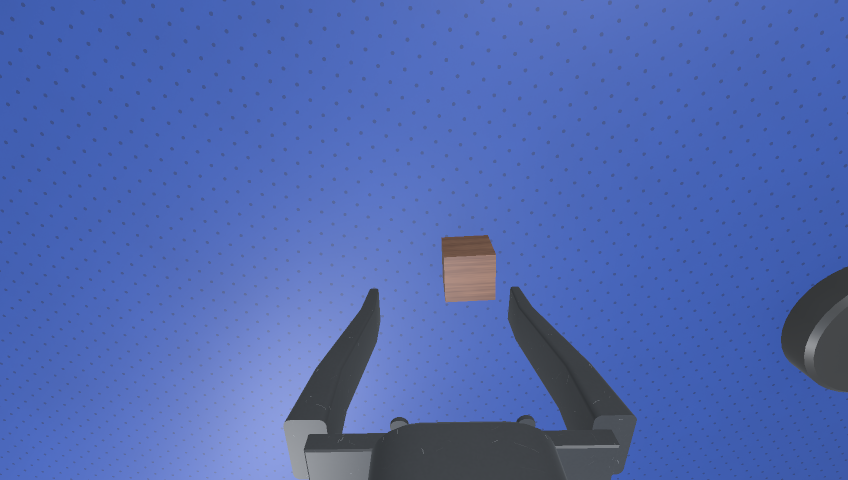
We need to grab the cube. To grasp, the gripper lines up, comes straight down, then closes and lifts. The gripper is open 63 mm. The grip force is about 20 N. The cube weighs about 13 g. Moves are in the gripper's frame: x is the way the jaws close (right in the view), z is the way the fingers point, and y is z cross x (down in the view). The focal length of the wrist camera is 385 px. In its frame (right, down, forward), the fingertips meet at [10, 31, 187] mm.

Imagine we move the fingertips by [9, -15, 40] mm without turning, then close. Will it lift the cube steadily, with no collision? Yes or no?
Yes

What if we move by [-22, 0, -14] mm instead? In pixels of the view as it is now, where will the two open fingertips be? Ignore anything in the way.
[327, 322] and [465, 320]

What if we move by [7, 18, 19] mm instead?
[397, 314] and [512, 312]
